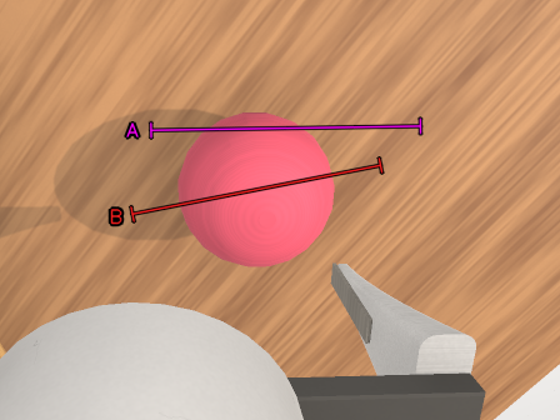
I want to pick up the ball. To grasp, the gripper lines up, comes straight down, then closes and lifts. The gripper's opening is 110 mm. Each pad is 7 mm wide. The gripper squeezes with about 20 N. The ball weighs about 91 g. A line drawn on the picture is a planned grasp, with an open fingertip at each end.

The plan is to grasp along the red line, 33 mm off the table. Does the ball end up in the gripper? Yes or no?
Yes
